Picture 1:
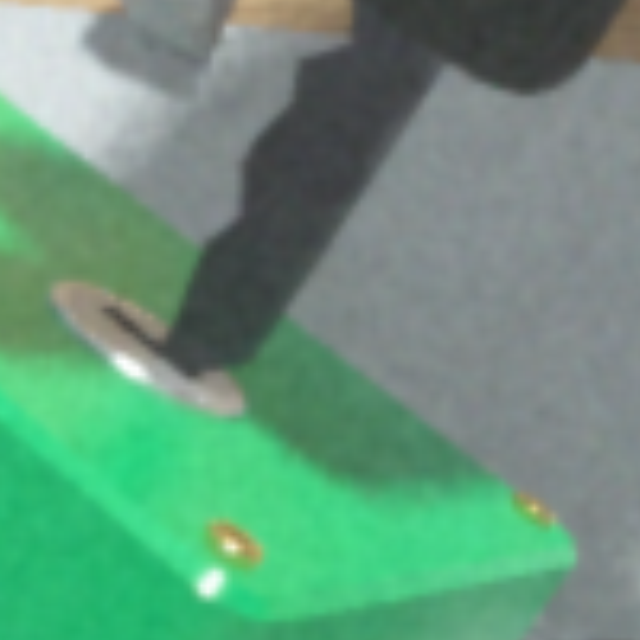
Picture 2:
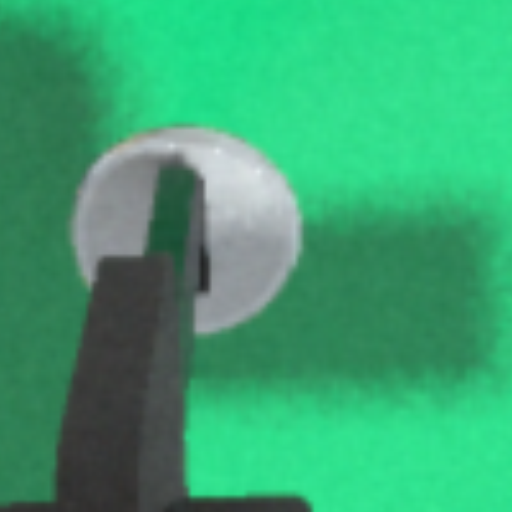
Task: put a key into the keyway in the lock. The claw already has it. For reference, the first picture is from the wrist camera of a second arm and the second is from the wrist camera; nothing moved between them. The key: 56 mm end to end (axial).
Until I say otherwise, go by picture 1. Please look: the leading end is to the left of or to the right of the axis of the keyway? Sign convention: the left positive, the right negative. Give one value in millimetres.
-2.3
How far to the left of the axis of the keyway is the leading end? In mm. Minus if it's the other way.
-2.3
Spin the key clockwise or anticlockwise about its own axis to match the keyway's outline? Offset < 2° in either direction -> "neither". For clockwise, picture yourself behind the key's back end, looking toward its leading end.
neither
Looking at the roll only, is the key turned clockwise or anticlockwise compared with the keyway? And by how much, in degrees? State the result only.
0°
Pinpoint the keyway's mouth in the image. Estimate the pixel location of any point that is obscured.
(151, 344)
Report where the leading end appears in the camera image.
(176, 362)
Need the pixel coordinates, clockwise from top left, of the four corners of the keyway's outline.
(94, 306), (116, 308), (208, 382), (188, 381)
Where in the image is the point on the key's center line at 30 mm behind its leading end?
(397, 20)
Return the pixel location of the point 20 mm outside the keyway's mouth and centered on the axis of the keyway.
(296, 119)
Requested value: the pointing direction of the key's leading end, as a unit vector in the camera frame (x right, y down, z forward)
[-0.51, 0.84, 0.17]
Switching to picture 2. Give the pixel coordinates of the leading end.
(183, 205)
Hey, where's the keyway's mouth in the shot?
(184, 236)
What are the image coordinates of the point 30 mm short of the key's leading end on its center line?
(152, 427)
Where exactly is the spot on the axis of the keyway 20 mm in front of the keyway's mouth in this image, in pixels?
(165, 376)
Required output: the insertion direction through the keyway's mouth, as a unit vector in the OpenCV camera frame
[-0.03, -0.30, 0.95]
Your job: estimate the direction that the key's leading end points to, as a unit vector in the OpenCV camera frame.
[-0.03, -0.30, 0.95]
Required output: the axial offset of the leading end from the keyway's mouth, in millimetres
0.2 mm
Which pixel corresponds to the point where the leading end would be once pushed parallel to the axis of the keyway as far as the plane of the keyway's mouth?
(184, 204)
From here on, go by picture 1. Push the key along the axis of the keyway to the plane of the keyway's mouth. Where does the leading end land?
(175, 364)
